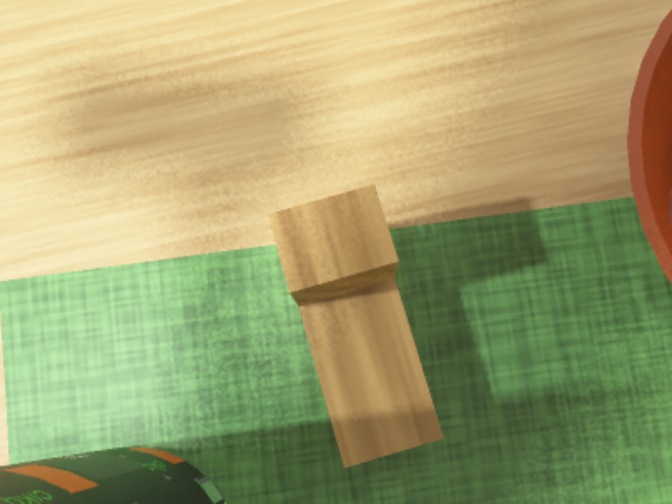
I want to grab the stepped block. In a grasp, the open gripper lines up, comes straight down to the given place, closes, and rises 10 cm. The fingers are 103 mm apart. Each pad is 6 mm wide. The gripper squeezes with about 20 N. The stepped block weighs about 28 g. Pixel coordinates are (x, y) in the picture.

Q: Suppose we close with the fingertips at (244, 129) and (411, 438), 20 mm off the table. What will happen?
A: It's held firmly, and lifts cleanly.
